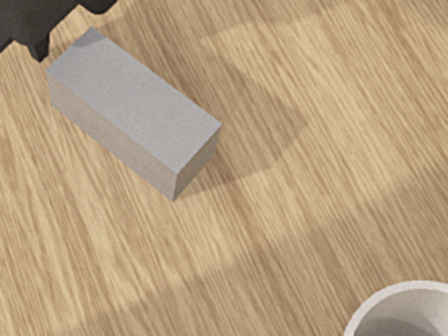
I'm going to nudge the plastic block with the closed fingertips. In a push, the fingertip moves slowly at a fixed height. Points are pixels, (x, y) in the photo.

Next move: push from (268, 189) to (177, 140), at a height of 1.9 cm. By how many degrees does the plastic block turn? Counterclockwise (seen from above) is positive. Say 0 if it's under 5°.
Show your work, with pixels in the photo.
In the photo, it goes mostly left.
The center of mass is at (131, 113).
The push's line passes through the center of mass.
Pushing left, through the center of mass, slides it with almost no turn.
Answer: 0
